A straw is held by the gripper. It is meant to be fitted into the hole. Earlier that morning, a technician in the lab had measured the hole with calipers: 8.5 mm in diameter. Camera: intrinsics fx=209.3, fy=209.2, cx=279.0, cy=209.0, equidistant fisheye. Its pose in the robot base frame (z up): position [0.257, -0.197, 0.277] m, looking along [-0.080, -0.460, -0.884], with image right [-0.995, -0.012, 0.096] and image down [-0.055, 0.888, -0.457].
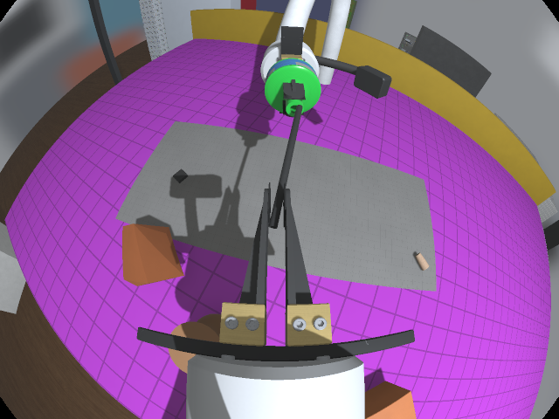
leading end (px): (299, 106)
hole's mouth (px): (294, 109)
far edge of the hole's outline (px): (295, 113)
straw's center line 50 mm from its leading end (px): (288, 154)
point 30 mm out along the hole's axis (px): (297, 129)
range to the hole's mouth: 18.2 cm
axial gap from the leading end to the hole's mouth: 0.0053 m
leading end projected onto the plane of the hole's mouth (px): (299, 103)
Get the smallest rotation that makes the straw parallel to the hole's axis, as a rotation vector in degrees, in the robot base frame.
[13, -1, 10]
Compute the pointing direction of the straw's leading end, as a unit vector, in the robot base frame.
[-0.17, -0.98, 0.13]
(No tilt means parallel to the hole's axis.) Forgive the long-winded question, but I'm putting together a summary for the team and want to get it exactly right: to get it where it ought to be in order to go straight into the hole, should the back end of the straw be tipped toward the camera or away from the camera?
Toward
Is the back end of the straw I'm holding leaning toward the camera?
No.
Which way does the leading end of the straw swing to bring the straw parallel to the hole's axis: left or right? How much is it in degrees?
left, 13 degrees
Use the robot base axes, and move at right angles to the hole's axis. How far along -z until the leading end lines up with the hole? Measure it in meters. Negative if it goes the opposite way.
+0.0057
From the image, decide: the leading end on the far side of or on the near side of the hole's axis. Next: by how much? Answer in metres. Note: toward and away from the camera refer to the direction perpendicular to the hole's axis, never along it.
near side, 0.0049 m
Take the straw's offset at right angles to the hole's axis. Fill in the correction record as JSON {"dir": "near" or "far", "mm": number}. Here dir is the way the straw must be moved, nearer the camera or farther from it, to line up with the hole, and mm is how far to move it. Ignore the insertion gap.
{"dir": "far", "mm": 4.9}
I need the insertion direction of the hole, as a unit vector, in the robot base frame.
[0.00, -1.00, -0.09]
